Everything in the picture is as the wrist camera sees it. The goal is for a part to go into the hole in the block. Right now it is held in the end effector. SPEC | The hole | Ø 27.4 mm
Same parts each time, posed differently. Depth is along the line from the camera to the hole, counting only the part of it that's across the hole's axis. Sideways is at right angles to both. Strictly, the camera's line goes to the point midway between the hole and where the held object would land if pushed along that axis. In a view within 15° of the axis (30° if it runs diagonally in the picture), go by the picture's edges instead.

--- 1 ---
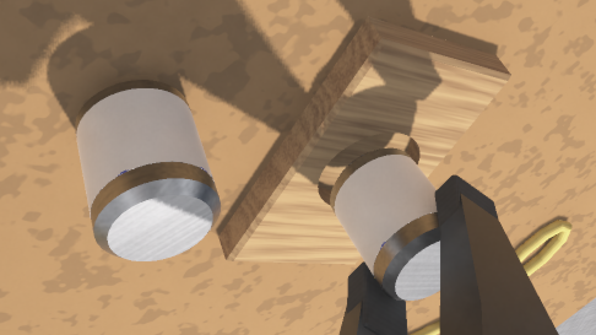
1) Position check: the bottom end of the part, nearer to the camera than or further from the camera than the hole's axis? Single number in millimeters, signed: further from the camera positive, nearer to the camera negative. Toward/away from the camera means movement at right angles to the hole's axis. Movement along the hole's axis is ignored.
-2.6
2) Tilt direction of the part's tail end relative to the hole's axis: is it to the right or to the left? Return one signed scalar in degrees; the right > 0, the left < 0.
+7
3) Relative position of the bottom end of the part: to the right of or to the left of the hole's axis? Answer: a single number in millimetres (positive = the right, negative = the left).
-1.1
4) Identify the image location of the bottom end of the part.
(368, 179)

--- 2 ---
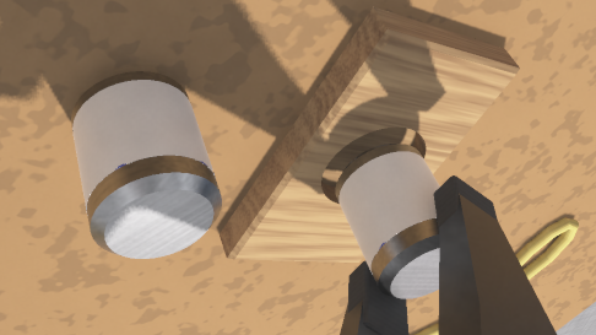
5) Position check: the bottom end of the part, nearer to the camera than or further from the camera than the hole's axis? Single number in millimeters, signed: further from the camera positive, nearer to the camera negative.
0.0
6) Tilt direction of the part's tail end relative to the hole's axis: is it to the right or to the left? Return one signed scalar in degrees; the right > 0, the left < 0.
0
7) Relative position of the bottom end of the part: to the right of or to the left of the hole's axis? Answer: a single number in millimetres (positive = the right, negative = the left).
0.0
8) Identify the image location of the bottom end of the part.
(376, 170)

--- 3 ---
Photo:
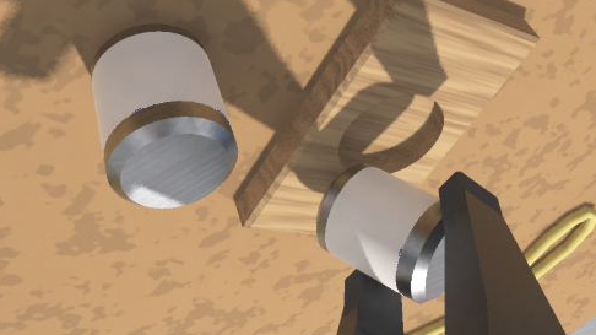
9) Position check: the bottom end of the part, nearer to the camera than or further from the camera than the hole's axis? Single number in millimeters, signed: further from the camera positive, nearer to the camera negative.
+4.7
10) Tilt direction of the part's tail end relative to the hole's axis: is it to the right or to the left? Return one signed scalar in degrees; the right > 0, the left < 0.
+33
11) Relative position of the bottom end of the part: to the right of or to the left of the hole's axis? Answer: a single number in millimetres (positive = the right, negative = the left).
-17.7
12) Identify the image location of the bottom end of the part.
(341, 204)

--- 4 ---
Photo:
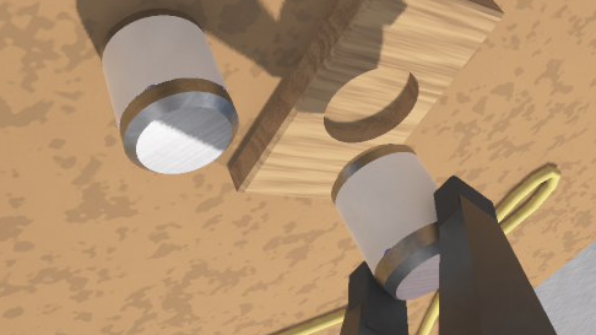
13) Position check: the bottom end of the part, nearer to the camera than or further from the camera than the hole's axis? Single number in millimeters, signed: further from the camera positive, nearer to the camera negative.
-6.5
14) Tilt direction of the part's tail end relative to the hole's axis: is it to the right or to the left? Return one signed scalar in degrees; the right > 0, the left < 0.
+3
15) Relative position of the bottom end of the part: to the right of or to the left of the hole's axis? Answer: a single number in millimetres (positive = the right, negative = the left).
-8.3
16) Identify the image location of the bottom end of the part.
(370, 170)

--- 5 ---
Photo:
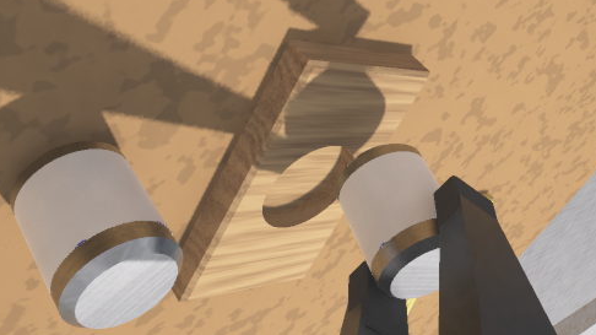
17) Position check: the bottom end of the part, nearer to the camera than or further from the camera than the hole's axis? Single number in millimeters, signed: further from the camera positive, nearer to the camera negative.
-3.9
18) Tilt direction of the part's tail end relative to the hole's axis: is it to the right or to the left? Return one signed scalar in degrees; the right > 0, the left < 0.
-12
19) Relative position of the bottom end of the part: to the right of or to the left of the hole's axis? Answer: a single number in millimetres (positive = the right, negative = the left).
+15.1
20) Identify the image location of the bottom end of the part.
(376, 170)
